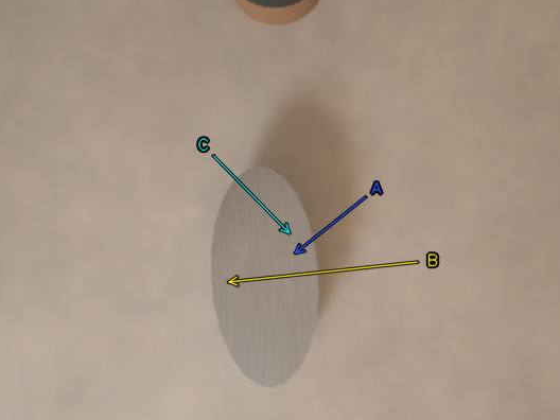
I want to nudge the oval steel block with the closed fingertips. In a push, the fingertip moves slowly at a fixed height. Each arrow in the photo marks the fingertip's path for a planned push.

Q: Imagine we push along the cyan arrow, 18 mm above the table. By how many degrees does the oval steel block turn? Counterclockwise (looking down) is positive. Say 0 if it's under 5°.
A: -26
